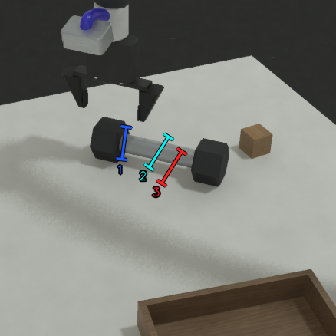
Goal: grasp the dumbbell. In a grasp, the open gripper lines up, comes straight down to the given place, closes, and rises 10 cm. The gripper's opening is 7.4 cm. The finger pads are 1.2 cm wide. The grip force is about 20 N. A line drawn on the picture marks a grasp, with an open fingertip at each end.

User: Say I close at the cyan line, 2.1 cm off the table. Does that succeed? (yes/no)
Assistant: yes
